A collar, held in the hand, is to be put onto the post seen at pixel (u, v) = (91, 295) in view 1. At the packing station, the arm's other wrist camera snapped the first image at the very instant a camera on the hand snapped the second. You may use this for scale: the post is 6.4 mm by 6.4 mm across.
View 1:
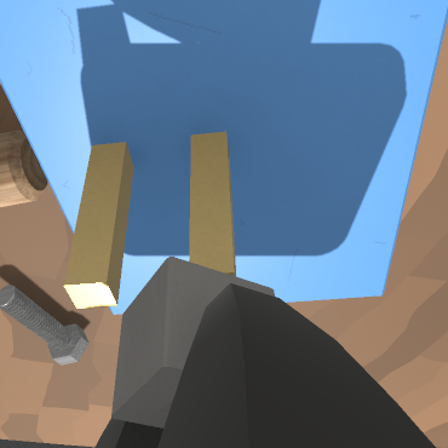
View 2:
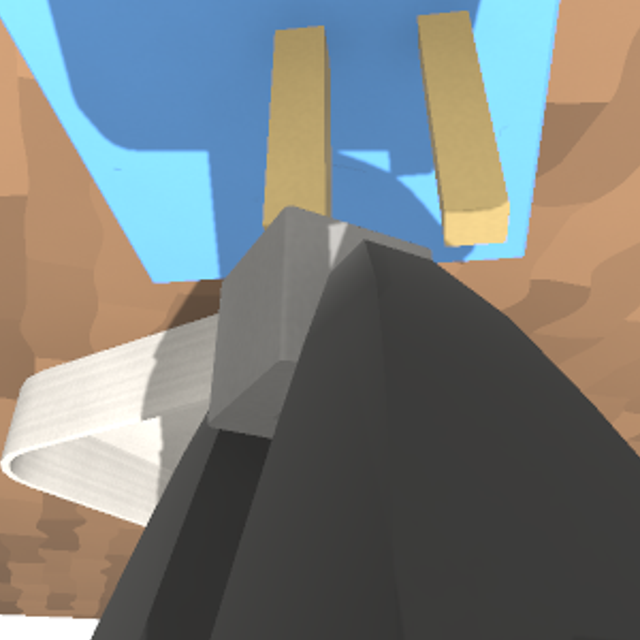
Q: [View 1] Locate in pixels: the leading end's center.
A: [196, 301]
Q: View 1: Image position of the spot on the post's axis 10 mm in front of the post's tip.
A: [81, 358]
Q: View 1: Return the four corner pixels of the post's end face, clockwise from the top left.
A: [63, 285], [106, 282], [117, 305], [76, 308]
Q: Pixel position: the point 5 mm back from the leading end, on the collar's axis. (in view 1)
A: [195, 333]
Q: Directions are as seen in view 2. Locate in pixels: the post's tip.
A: [476, 227]
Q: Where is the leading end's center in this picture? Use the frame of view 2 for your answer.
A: [323, 265]
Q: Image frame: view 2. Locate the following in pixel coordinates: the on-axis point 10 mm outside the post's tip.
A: [491, 315]
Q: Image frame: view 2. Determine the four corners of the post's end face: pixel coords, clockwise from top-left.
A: [444, 210], [510, 205], [506, 242], [444, 246]
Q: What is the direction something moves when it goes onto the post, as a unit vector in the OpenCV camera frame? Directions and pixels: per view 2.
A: [0.00, -0.75, 0.66]
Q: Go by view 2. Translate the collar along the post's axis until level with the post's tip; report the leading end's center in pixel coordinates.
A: [323, 242]
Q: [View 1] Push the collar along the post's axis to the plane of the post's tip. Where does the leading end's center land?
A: [196, 285]
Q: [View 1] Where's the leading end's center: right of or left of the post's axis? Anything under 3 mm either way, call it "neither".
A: Right
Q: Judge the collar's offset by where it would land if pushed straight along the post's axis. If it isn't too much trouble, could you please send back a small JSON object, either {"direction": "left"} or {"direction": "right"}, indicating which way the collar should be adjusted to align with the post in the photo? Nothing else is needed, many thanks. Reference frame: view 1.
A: {"direction": "left"}
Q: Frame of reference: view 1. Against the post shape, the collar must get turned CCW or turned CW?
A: CCW
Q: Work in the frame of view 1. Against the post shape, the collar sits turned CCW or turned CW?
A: CW
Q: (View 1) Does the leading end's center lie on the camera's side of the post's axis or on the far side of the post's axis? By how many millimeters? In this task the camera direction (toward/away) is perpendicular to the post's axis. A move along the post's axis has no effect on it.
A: Camera's side, 4.7 mm
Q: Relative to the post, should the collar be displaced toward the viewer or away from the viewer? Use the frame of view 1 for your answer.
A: Away from the viewer
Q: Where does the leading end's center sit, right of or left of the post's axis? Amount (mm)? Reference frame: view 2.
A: Left, 15.8 mm
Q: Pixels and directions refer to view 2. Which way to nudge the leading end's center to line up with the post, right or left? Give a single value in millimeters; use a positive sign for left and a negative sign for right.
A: -15.8
